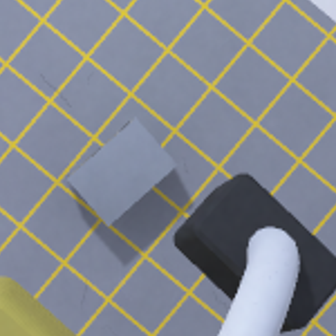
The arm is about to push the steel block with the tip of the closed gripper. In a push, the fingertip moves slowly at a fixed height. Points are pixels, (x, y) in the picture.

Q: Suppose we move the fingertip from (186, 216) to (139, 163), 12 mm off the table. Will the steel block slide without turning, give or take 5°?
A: No
